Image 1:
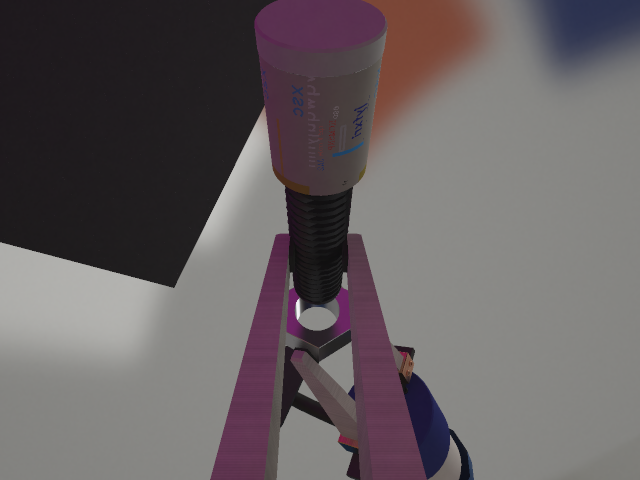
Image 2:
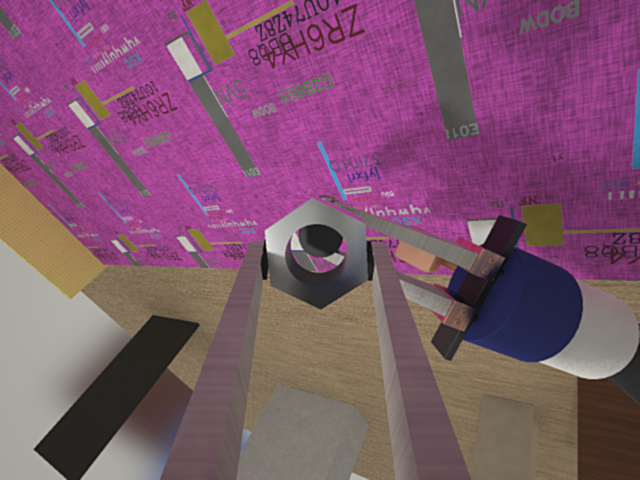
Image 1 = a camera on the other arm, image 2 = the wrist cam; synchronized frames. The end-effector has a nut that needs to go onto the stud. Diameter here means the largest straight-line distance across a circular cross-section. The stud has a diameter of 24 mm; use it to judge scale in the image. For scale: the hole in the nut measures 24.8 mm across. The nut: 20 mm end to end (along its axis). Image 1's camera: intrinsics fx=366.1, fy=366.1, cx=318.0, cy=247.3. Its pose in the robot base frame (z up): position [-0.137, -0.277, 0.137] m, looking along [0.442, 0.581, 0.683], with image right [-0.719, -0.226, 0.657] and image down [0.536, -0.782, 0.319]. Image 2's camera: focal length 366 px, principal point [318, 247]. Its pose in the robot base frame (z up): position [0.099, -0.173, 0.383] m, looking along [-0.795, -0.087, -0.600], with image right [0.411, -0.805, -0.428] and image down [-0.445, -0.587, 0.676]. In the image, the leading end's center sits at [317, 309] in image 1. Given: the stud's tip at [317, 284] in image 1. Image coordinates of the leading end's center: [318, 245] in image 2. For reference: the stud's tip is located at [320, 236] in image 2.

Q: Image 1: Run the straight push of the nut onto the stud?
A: Yes. It's lined up and straight, so guide it straight on.
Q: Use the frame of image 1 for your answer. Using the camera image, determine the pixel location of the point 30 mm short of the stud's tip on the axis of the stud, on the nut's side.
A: [317, 312]
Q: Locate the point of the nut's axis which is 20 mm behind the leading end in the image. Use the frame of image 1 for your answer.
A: [317, 325]
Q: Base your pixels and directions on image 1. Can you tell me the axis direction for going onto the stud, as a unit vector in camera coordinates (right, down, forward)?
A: [0.01, -0.60, -0.80]
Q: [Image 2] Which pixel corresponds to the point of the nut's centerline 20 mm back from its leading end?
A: [316, 255]
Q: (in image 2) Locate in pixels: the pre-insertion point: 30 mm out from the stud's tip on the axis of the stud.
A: [319, 247]
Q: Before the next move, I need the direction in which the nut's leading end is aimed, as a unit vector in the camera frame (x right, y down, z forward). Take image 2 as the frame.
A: [0.04, -0.20, 0.98]
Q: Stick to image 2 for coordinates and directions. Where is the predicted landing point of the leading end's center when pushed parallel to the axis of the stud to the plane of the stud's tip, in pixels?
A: [320, 235]
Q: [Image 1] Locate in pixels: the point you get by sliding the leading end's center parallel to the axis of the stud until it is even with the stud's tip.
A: [317, 284]
